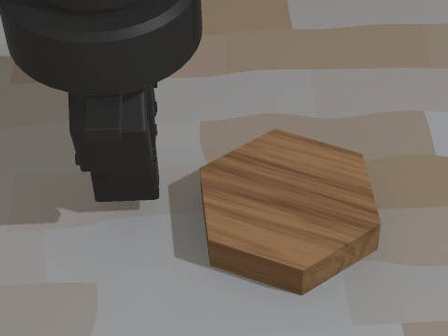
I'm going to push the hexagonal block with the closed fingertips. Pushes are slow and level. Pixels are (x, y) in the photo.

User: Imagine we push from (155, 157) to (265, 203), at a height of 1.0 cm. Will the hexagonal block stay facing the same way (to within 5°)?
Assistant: No
